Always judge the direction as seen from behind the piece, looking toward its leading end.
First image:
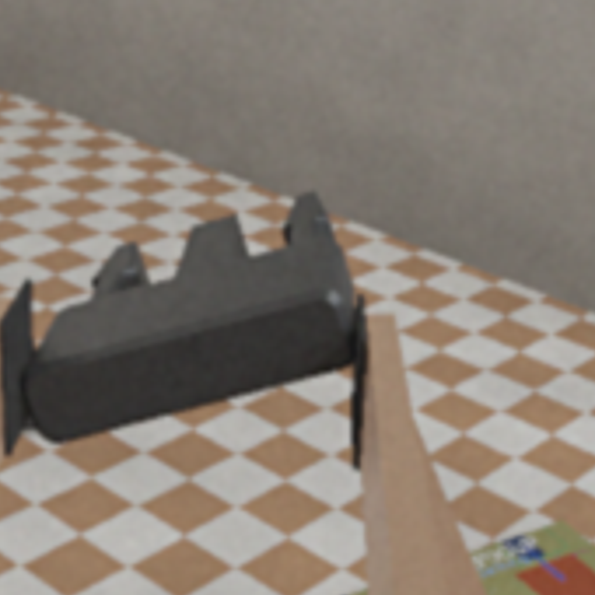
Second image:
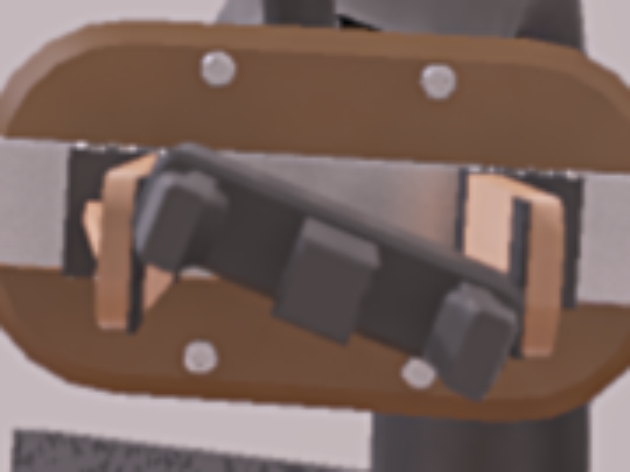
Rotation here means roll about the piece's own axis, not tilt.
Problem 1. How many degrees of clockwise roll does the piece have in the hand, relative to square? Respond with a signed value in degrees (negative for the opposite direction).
-19
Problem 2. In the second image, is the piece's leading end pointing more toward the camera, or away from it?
toward
